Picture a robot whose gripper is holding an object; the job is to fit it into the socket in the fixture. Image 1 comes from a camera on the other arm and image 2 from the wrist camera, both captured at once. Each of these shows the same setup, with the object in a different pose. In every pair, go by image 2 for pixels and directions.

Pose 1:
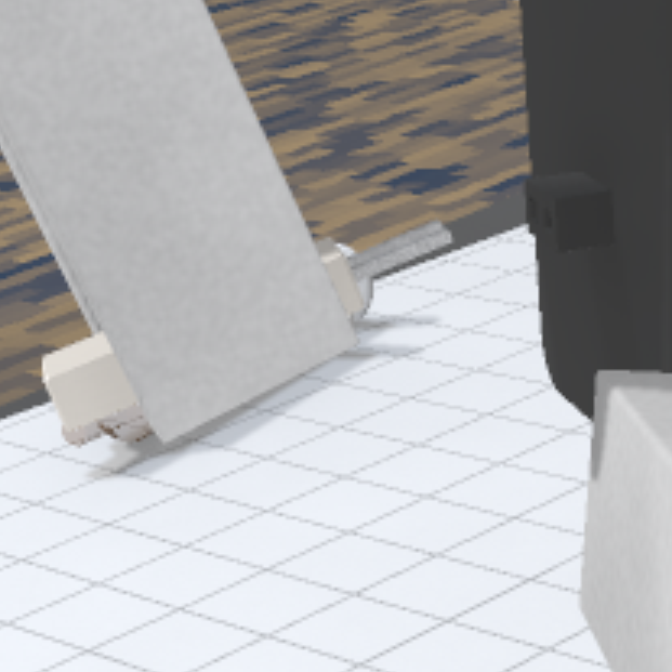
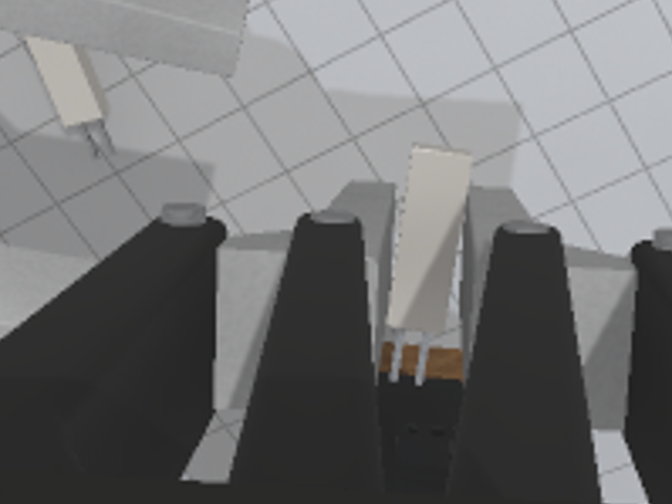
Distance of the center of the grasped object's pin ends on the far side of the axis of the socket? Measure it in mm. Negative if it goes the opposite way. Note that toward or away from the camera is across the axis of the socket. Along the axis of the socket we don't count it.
-1
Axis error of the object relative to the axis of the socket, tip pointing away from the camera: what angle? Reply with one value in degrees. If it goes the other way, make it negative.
-16
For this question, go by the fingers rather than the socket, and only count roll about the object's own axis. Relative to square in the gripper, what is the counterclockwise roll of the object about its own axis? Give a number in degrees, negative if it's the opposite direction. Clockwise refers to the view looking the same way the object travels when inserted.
1
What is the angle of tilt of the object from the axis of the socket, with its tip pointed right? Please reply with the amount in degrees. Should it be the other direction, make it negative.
-6
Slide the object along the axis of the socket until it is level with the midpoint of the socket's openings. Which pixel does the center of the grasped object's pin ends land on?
(403, 431)
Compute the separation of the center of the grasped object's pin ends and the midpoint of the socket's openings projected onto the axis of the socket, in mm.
9 mm

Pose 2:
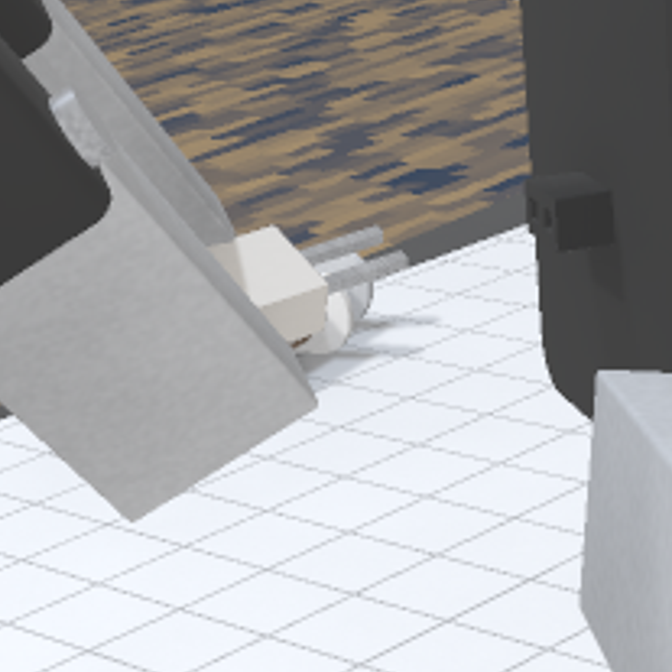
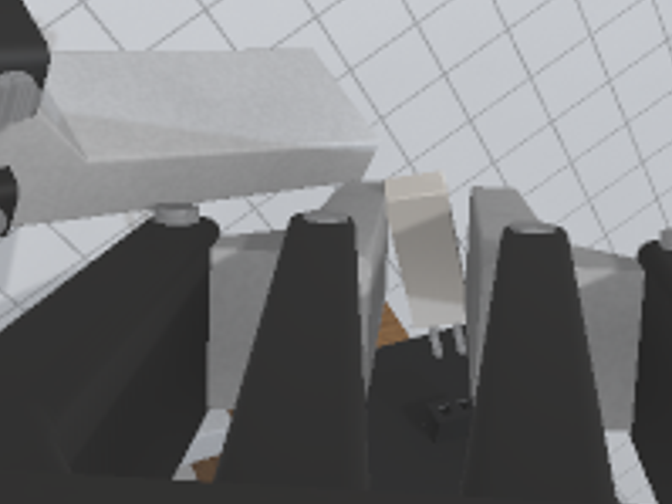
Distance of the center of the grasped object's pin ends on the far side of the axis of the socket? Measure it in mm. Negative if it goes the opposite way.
-2
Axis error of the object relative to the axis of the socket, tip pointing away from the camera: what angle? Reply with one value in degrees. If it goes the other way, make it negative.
7
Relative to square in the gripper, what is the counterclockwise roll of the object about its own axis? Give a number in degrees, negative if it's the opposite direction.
4
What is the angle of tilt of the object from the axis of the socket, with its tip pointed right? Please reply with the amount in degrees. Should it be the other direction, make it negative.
16
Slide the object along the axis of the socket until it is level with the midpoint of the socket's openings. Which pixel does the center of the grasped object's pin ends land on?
(437, 413)
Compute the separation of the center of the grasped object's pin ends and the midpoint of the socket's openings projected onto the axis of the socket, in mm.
13 mm
